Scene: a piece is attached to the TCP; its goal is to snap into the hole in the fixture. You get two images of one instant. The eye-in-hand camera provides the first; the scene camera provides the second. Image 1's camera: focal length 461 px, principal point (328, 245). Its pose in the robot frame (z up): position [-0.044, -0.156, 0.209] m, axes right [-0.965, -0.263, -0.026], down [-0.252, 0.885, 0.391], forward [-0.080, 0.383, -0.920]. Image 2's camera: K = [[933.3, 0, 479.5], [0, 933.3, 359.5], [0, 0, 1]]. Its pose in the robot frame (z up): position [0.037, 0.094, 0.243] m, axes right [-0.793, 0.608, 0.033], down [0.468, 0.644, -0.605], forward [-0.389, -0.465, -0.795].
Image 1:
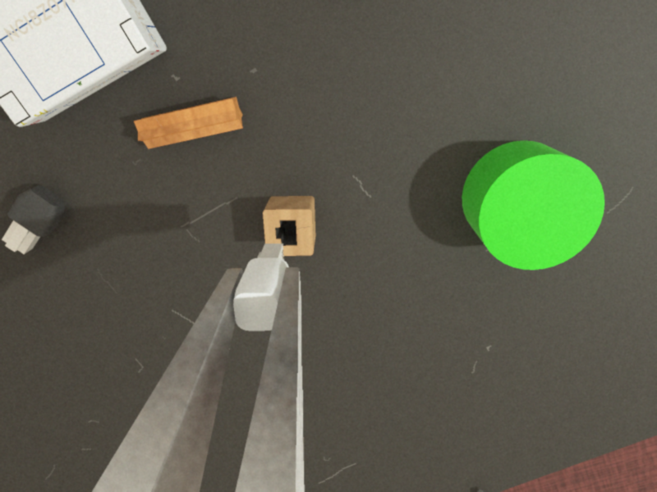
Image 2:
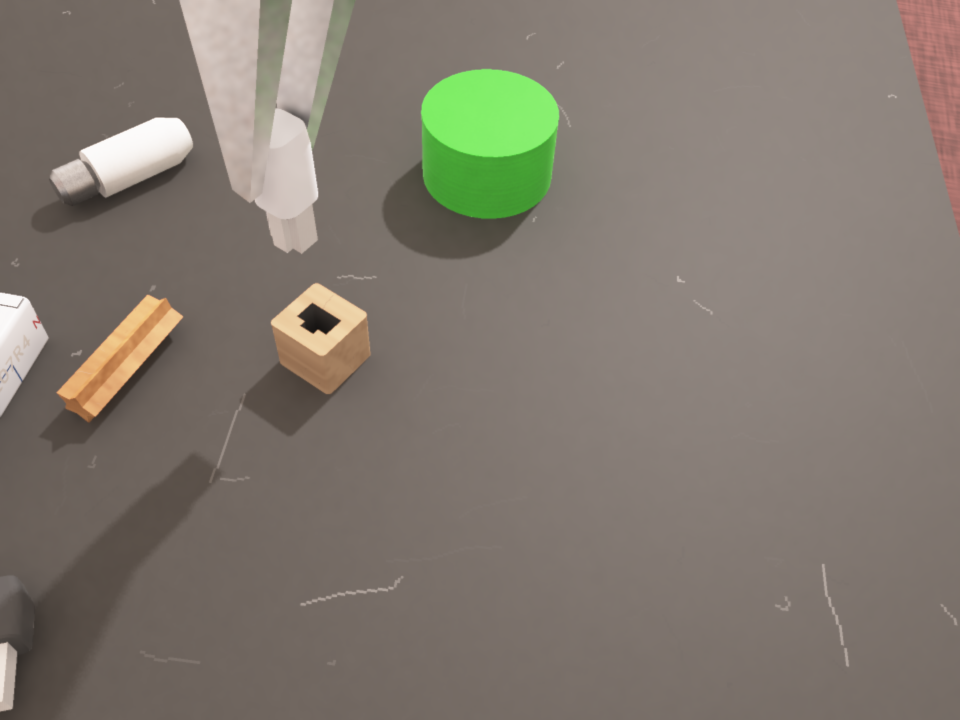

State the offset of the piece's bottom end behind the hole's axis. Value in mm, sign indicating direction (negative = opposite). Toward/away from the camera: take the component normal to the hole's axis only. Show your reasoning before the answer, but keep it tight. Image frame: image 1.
Image 1: tip at (275, 257), hole at (288, 233)
Image 2: tip at (294, 238), hole at (319, 318)
Let g be the gap along the axis, d the offset away from image 1's camera, and s the offset to the right in image 1
s ≈ -2.3 mm
In image 1 it looks 10.2 mm out along the axis: 0.38 g + 0.92 d + 0.01 s = 10.2
In image 2 it looks 23.2 mm out along the axis: 0.65 g - 0.71 d + 0.29 s = 23.2
Solving: g = 33.7 mm, d = -2.8 mm
So: -2.8
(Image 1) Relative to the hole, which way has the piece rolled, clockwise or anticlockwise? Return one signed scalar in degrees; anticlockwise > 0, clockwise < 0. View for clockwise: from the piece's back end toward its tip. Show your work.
Across its tip, its midline runs from (263, 257) to (286, 257)
Matched to the hole, that would run from (263, 257) to (286, 257)
So it's rolled about 0°
So: 0
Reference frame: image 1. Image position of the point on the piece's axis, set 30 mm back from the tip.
(261, 297)
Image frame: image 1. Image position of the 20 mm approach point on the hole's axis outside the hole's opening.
(283, 251)
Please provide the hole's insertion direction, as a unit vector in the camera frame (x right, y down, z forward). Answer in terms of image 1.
[0.03, -0.39, 0.92]
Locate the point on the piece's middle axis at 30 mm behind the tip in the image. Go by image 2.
(278, 155)
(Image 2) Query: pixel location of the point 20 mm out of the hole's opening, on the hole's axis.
(311, 274)
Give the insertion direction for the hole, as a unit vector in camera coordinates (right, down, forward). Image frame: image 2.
[-0.03, 0.61, 0.80]
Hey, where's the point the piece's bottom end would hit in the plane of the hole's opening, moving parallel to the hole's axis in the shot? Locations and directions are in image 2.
(308, 315)
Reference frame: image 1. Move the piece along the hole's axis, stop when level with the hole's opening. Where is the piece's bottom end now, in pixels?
(285, 225)
